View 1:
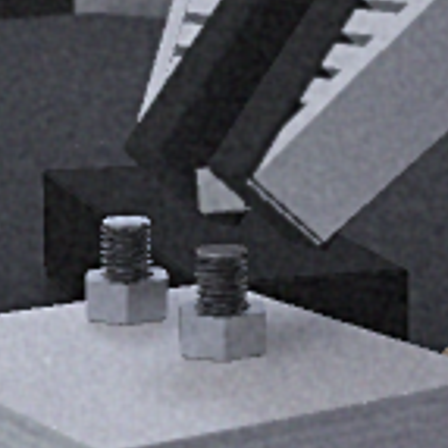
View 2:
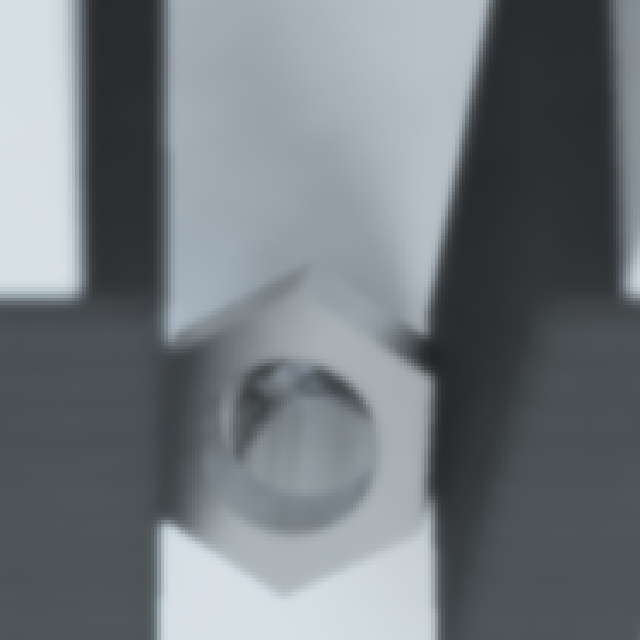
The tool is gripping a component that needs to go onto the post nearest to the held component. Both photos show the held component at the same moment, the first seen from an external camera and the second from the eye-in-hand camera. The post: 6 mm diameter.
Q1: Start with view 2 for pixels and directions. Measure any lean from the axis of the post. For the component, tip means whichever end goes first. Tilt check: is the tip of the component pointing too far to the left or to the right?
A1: right
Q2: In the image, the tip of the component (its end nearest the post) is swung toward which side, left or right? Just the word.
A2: right
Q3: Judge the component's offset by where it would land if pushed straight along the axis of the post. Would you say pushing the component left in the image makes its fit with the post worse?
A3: Yes
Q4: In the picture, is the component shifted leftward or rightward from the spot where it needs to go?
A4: It's shifted leftward.
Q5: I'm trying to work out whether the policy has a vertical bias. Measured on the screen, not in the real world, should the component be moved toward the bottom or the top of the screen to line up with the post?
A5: Bottom
